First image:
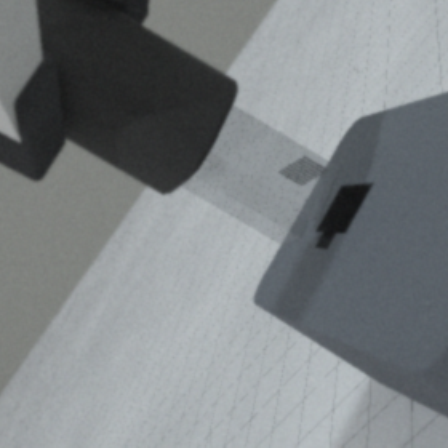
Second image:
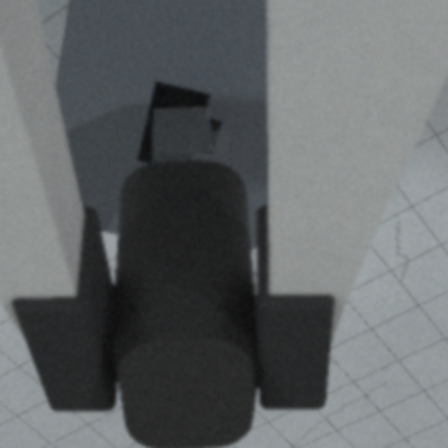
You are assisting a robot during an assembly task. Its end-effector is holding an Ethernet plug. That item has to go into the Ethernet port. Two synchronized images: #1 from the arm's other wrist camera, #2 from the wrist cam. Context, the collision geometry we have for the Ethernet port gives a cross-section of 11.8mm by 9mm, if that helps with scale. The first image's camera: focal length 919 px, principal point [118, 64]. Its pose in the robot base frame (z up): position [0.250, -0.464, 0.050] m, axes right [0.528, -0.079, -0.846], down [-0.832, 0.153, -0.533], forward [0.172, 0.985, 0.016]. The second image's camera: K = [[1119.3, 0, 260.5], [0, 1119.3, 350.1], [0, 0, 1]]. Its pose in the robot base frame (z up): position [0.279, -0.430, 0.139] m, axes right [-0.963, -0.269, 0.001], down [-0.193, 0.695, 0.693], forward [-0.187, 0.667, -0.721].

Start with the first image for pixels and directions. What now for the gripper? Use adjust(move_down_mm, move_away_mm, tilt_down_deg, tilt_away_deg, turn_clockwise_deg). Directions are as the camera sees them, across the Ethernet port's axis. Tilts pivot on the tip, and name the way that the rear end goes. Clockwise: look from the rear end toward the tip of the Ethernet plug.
adjust(-1.7, 0.2, -2, 3, 16)
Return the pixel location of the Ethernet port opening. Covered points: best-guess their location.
[343, 208]
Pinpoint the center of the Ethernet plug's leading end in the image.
[309, 203]
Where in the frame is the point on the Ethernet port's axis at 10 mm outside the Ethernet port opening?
[273, 164]
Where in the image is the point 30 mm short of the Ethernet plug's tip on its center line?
[94, 77]
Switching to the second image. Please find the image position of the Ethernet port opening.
[173, 128]
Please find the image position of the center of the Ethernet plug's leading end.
[184, 149]
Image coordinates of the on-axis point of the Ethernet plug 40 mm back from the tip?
[187, 372]
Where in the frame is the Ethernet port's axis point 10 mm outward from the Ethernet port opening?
[168, 175]
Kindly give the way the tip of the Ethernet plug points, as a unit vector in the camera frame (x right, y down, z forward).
[-0.06, -0.66, 0.75]
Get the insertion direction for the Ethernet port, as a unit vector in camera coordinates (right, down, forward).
[0.00, -0.69, 0.72]
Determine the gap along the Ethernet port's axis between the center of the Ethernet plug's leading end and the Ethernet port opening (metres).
0.004 m
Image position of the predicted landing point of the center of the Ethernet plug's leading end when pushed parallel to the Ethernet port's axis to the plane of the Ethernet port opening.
[186, 132]
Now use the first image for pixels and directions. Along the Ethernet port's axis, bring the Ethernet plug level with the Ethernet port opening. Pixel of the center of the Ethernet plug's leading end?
[336, 220]
